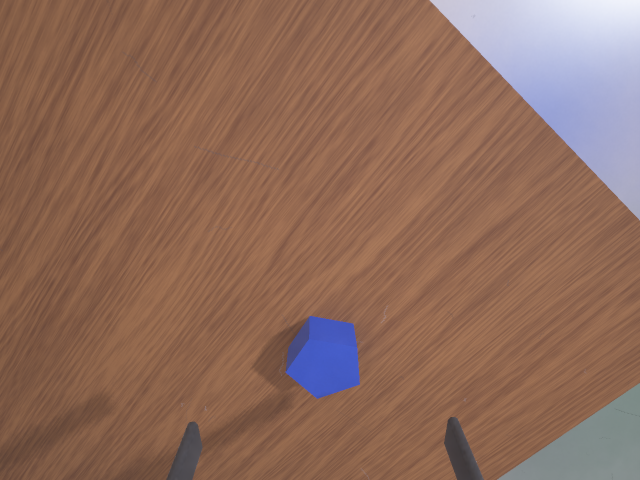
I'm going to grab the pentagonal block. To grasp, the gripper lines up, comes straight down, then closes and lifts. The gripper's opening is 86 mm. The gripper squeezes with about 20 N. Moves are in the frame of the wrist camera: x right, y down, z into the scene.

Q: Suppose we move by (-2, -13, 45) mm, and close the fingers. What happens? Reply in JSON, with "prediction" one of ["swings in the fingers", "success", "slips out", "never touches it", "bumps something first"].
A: {"prediction": "success"}
